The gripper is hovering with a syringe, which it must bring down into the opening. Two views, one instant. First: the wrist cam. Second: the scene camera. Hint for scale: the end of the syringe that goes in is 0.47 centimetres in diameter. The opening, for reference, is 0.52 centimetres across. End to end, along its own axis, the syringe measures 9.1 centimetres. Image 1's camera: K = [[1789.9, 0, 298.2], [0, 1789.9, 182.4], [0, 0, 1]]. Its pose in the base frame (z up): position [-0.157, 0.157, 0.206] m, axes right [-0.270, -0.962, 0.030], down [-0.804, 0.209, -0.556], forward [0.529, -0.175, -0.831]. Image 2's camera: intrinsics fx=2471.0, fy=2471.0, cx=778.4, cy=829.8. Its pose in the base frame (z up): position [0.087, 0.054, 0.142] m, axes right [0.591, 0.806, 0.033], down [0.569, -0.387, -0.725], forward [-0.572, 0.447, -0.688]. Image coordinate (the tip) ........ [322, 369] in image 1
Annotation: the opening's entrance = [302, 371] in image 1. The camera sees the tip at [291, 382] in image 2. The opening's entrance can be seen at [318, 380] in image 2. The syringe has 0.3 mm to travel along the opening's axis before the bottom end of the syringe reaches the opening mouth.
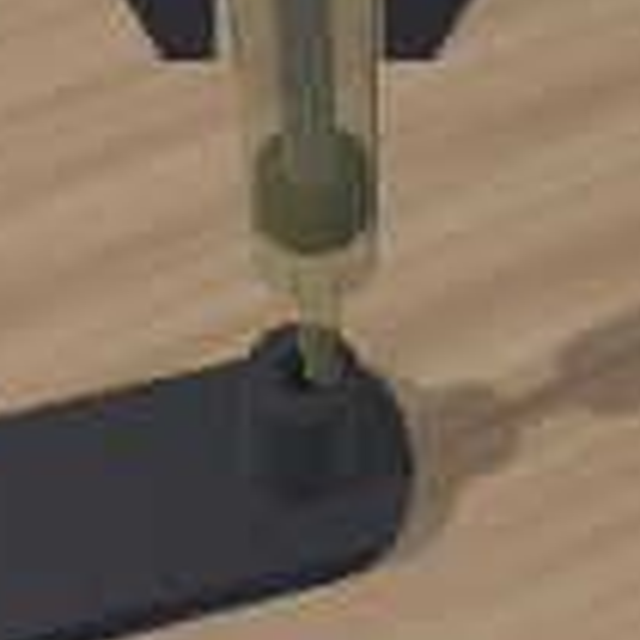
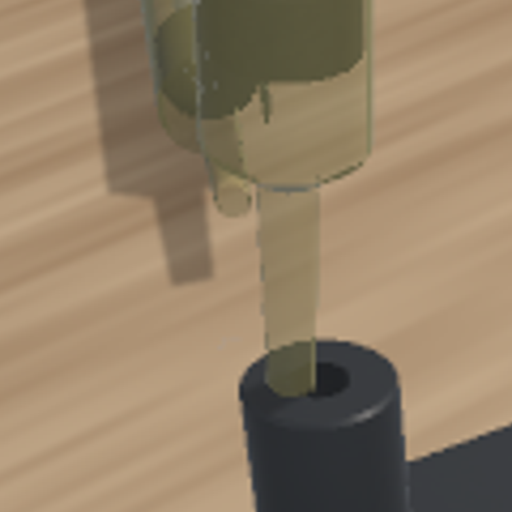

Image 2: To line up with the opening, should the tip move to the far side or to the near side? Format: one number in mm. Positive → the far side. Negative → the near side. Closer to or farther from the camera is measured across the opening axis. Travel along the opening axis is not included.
0.4

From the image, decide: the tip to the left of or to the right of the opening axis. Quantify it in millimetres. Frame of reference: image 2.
2.2 mm left

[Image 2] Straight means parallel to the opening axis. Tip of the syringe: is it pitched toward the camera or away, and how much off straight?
Away, 3°

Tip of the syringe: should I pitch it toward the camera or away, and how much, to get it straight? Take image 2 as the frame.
Toward, 3°
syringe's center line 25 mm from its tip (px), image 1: [315, 236]
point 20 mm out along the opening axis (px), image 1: [308, 278]
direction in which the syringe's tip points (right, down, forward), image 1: [0.04, 0.61, 0.79]
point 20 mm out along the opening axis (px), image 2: [293, 153]
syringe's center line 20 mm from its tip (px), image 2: [286, 162]
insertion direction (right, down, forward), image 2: [-0.03, 0.73, 0.69]
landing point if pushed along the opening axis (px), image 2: [291, 385]
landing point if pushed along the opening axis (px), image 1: [322, 370]
